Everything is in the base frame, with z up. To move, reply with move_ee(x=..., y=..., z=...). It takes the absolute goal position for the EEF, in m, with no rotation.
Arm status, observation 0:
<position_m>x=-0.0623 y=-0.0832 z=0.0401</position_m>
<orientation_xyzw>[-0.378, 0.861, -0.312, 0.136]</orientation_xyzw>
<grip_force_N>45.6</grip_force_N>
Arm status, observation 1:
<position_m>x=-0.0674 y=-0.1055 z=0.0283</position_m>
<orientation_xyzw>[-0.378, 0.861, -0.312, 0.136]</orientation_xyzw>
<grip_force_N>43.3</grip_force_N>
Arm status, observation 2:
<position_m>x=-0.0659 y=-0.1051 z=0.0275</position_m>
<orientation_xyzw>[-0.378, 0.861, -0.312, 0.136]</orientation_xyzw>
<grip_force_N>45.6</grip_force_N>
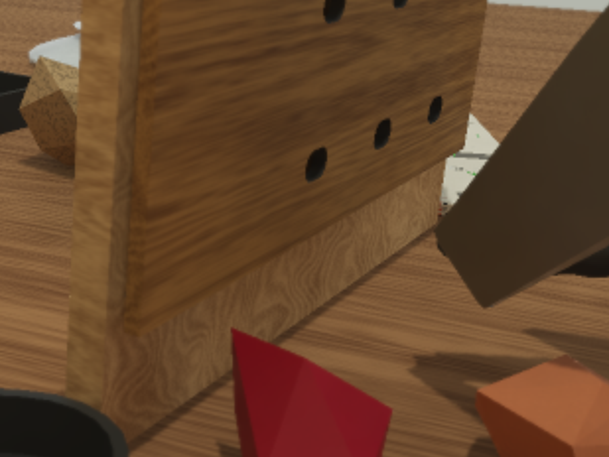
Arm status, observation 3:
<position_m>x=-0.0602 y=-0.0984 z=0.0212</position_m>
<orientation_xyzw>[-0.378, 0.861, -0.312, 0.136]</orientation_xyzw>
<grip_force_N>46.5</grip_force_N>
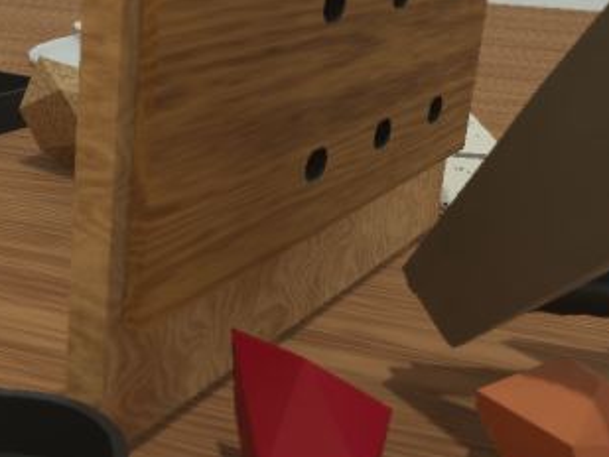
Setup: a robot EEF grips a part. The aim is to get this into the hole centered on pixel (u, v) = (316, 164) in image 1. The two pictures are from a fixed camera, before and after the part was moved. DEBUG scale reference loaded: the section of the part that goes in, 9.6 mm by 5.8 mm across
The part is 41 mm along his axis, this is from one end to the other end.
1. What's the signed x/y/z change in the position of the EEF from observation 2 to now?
x=0.0057 y=0.0067 z=-0.0063
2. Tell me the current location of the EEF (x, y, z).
x=-0.0602 y=-0.0984 z=0.0212
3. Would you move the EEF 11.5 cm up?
move_ee(x=-0.0602, y=-0.0984, z=0.1362)
